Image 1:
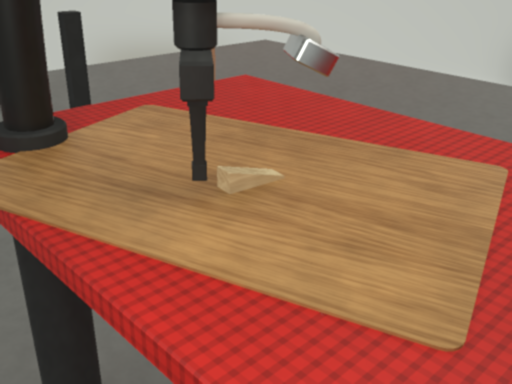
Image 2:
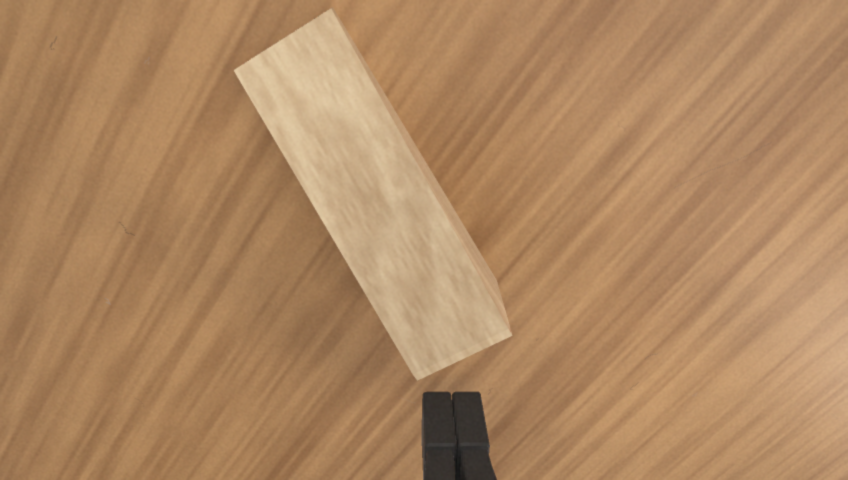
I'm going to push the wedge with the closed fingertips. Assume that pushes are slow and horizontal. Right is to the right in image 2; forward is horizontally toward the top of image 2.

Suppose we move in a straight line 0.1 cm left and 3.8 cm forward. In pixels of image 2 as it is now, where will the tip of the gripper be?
(451, 282)

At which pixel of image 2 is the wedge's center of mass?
(400, 231)

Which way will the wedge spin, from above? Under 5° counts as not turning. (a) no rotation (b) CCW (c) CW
b

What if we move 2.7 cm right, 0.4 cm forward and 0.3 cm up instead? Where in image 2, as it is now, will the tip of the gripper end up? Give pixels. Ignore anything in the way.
(562, 410)

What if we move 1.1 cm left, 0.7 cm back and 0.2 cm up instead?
(406, 440)
